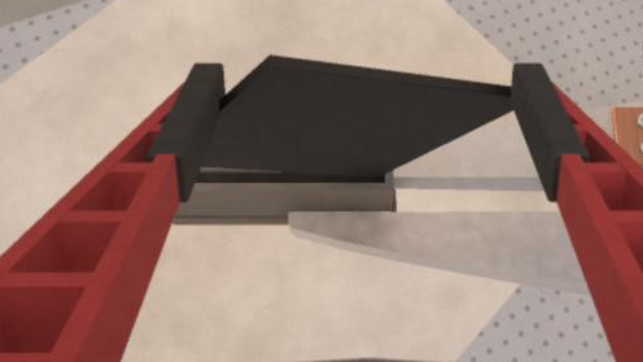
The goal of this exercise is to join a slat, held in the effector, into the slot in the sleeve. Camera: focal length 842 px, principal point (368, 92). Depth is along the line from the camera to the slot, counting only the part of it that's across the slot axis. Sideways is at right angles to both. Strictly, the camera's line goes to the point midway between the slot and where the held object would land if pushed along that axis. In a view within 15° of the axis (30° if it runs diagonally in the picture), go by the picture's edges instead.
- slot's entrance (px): (272, 176)
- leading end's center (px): (276, 166)
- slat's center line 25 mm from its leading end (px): (324, 136)
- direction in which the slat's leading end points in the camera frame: [-0.50, 0.33, 0.80]
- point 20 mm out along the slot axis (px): (263, 151)
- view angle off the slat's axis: 29 degrees
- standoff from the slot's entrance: 14.5 mm
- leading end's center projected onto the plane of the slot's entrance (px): (281, 184)
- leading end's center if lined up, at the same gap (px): (265, 159)
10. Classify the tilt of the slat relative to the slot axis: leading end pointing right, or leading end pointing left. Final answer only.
left
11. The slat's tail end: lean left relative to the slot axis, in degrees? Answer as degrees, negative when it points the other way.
-28
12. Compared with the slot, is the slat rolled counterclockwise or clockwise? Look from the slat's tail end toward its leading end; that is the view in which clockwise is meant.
counterclockwise
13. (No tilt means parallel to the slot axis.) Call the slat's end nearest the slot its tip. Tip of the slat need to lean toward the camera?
Yes
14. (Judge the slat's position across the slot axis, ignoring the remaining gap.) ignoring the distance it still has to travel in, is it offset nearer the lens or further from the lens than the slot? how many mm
nearer the lens, 2.7 mm
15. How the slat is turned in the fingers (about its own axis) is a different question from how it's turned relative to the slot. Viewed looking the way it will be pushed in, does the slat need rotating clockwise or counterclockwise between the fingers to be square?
clockwise
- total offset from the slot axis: 3.2 mm
